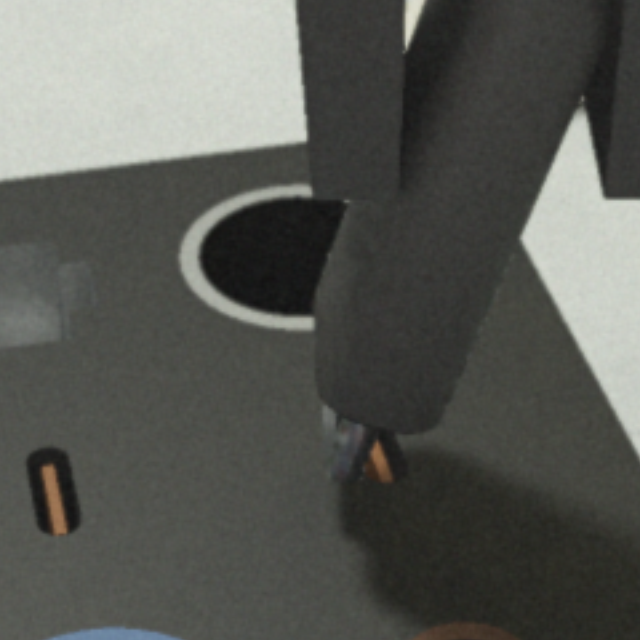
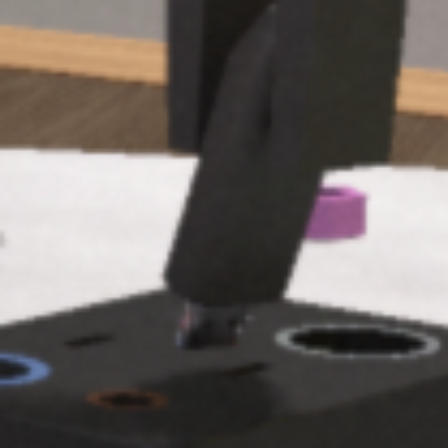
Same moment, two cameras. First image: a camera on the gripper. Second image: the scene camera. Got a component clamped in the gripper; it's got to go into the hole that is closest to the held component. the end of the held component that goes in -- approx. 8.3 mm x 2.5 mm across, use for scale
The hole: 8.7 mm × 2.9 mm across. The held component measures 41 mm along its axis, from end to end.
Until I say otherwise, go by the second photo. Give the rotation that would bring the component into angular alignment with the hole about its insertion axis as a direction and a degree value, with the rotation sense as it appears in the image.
anticlockwise 13.2 deg
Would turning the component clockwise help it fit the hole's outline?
No.
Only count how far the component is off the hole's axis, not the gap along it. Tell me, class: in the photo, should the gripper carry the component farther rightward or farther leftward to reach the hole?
It should carry it farther rightward.
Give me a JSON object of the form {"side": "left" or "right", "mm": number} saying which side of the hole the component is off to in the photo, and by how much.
{"side": "left", "mm": 4.5}
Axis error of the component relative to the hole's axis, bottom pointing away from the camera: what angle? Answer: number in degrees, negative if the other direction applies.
10.9
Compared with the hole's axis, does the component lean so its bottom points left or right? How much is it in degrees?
left, 13.3 degrees
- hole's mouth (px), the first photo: (375, 440)
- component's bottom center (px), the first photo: (340, 445)
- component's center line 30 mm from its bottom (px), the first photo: (499, 49)
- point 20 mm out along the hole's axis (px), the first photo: (382, 195)
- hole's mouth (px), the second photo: (245, 369)
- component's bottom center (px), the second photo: (205, 344)
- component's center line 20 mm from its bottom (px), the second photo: (255, 187)
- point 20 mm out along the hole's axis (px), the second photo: (253, 198)
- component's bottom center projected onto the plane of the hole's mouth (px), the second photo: (204, 369)
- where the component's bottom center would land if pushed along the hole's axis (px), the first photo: (340, 479)
